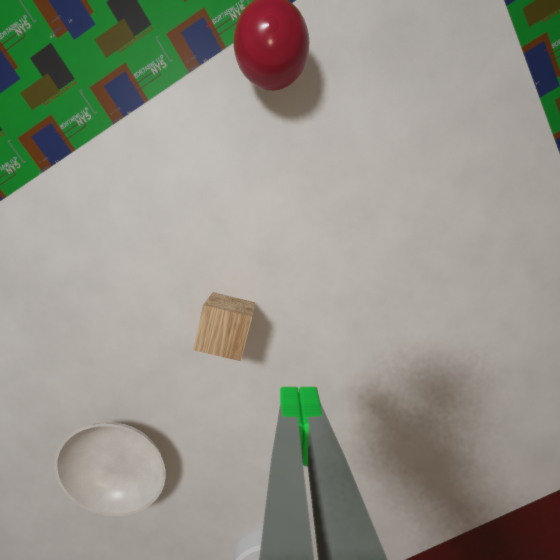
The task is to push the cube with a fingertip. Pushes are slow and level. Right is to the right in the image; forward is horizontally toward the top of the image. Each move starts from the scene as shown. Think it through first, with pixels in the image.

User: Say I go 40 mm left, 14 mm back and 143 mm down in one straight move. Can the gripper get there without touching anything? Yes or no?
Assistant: Path of the gripper's tip: (298, 404) to (243, 323)
Height above the table: 167 mm to 25 mm
After 131 mm, a finger hits the cube at (245, 318).
Answer: No

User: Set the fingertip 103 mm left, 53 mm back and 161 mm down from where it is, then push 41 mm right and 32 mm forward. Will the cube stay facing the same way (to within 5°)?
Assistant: Center of mass: (226, 324)
Path: (183, 353) to (223, 322)
The line of the push goes through the center of mass.
The fingertip meets that side 37° from head-on, so it slides along it, and the force ends up left of the center of mass.
That turns it clockwise.
Answer: No

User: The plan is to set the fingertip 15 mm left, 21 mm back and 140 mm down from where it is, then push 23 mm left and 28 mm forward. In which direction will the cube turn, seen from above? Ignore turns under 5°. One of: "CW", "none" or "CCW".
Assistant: Center of mass: (226, 324)
Path: (271, 331) to (245, 302)
Looking along the push, its line passes 29 mm right of the center of mass.
Pushing on the right turns it counterclockwise.
Answer: CCW

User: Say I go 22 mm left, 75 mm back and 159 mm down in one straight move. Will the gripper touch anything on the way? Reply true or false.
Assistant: Path of the gripper's tip: (298, 404) to (264, 375)
Height above the table: 167 mm to 9 mm
Nothing is in the way.
Answer: false

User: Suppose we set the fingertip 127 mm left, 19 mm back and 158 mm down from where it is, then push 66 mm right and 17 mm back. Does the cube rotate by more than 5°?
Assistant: Center of mass: (226, 324)
Path: (154, 323) to (223, 339)
Looking along the push, its line passes 20 mm right of the center of mass.
Pushing on the right turns it counterclockwise.
Answer: Yes
